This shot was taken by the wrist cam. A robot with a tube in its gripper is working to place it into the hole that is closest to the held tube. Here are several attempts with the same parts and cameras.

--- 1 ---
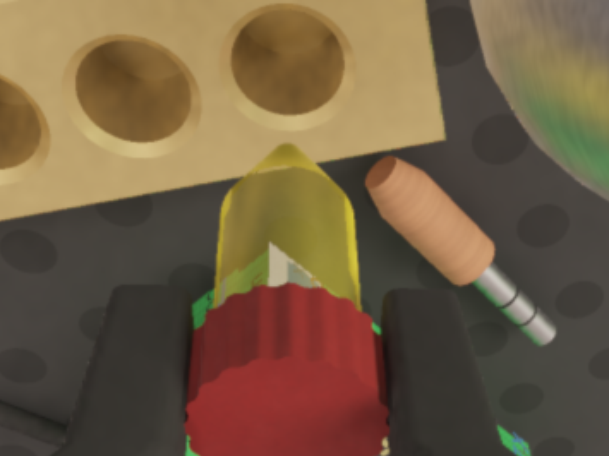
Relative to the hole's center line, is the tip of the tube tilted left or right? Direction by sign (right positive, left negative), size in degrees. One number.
0
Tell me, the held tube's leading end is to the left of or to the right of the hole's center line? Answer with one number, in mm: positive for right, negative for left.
-0.1
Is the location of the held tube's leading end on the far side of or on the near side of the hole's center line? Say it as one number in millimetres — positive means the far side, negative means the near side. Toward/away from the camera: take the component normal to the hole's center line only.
0.2
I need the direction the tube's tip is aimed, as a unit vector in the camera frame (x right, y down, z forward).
[-0.09, -0.73, 0.67]

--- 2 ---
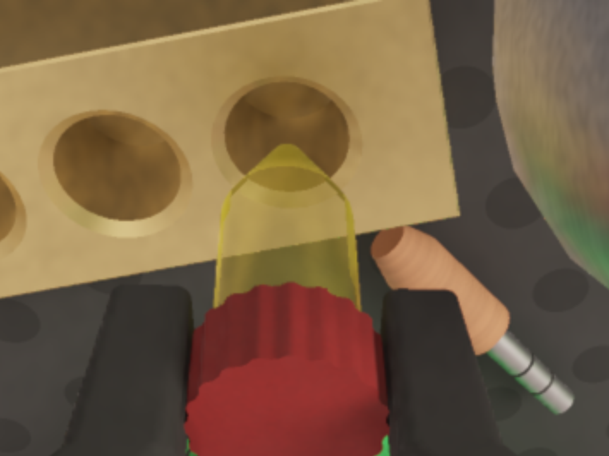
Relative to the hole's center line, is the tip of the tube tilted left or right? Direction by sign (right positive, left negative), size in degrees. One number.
0
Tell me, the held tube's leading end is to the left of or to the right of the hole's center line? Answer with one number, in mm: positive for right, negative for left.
0.0
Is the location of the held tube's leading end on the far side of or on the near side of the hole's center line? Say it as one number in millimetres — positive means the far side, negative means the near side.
0.0
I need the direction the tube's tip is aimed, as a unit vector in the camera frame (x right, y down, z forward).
[-0.09, -0.73, 0.68]

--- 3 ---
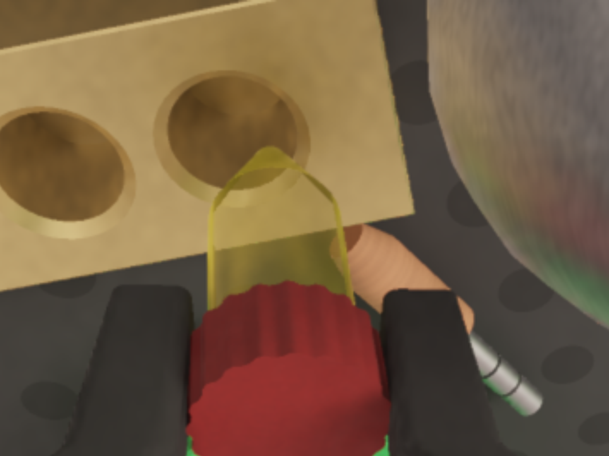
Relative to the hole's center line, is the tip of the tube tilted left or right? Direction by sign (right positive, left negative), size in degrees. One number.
-2
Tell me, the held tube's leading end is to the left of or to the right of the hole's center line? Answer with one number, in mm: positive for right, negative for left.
5.2
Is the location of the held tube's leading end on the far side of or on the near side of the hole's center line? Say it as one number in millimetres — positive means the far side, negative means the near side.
2.2
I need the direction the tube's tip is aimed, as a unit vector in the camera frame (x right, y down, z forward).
[-0.15, -0.72, 0.68]

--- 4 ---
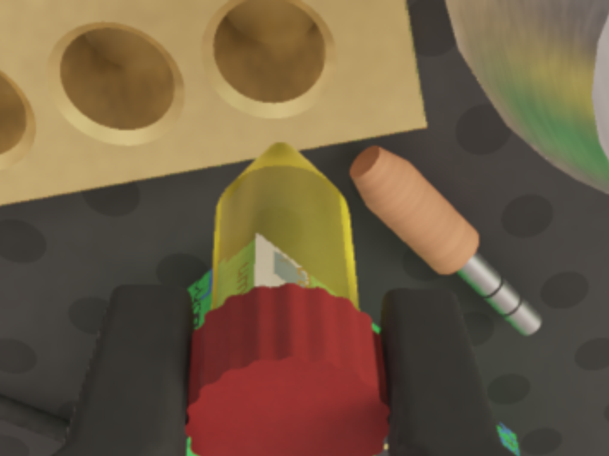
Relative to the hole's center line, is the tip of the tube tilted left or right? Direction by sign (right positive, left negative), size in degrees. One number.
-1
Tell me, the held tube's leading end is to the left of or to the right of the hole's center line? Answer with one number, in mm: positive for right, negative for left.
1.9
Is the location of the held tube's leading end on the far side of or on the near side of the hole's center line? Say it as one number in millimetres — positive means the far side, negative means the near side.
0.0
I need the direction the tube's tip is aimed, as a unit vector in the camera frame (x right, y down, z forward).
[-0.11, -0.74, 0.67]
